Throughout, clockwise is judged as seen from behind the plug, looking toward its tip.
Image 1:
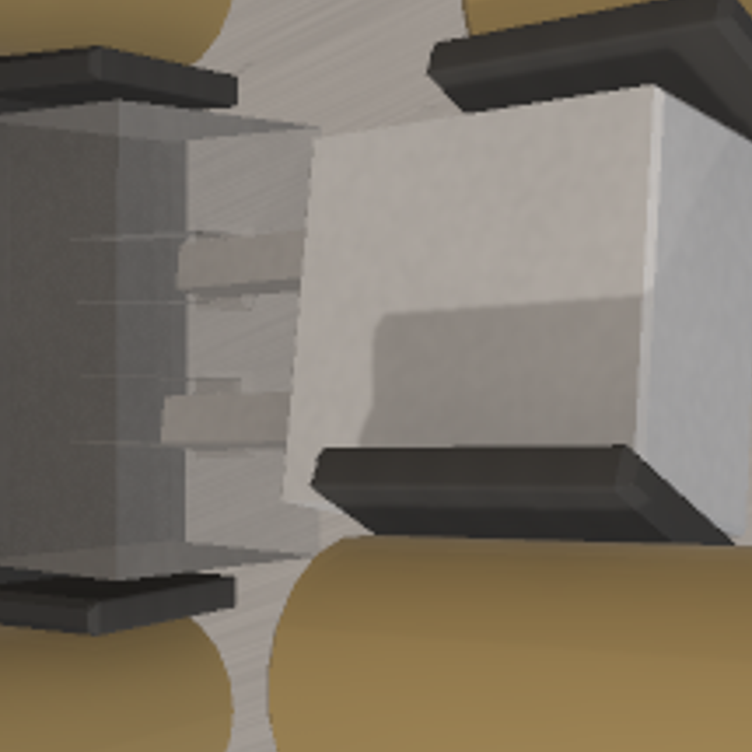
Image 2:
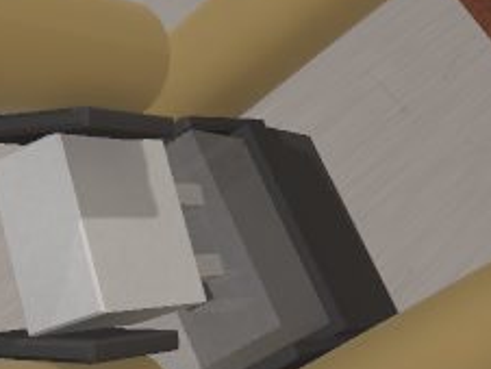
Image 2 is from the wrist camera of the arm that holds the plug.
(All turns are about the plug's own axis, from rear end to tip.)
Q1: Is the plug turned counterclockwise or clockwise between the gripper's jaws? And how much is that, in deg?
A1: counterclockwise, 16°
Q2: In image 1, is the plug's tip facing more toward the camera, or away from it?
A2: away
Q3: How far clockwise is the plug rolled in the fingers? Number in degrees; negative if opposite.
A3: -16
